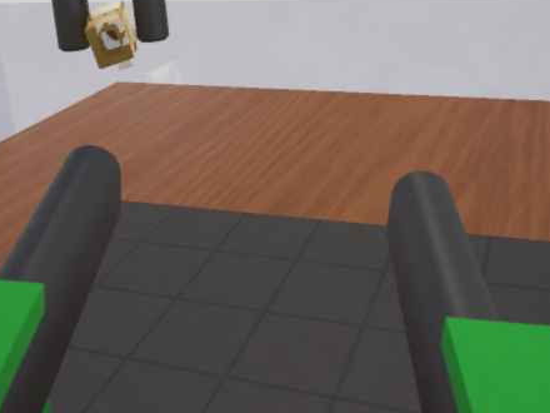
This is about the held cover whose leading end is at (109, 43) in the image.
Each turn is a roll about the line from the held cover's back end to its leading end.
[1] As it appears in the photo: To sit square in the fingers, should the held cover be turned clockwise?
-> Yes
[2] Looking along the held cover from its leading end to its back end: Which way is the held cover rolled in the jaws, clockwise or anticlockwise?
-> Anticlockwise
